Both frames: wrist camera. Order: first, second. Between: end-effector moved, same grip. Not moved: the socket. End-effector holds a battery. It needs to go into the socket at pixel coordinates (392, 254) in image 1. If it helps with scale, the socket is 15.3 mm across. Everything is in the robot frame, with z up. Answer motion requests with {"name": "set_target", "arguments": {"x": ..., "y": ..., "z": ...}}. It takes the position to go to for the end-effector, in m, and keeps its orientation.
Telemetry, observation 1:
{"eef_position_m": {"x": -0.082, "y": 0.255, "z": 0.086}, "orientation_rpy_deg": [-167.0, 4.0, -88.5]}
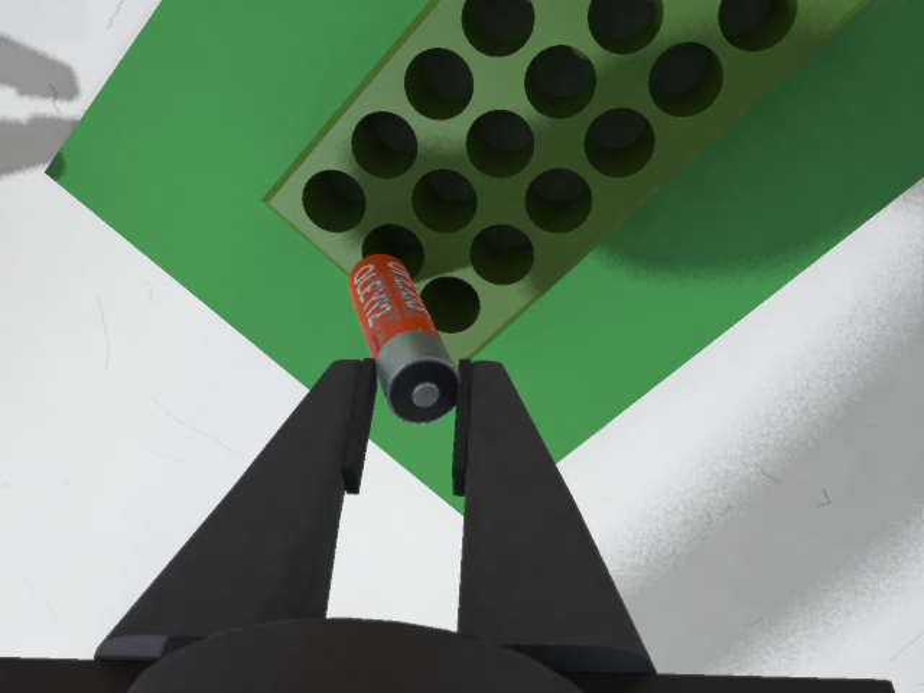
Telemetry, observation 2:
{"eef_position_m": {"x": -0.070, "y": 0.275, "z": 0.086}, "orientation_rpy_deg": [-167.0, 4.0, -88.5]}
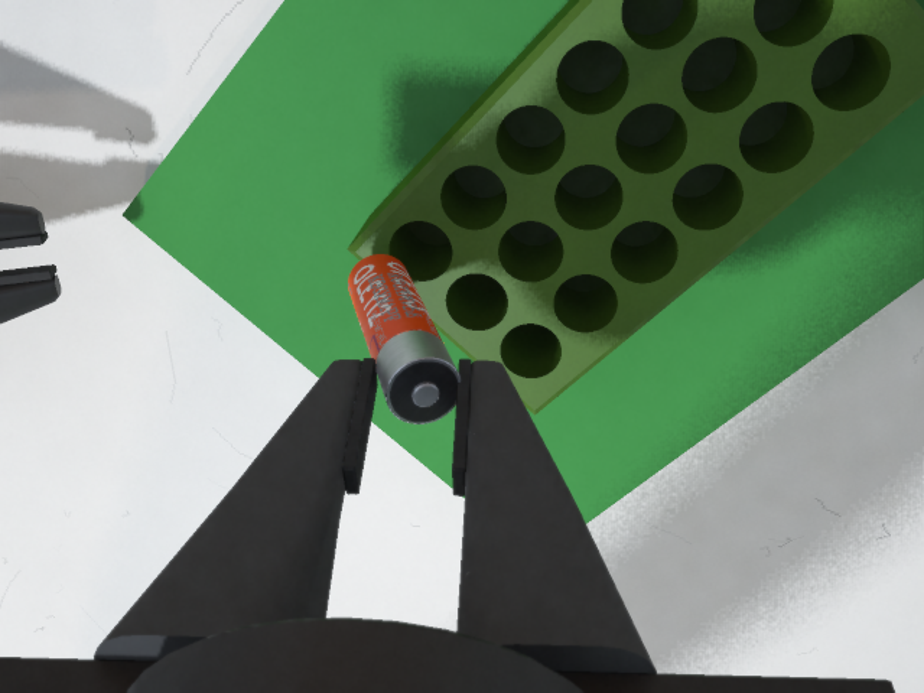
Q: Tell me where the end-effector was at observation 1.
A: {"x": -0.082, "y": 0.255, "z": 0.086}

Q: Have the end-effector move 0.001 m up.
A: {"name": "set_target", "arguments": {"x": -0.070, "y": 0.275, "z": 0.087}}
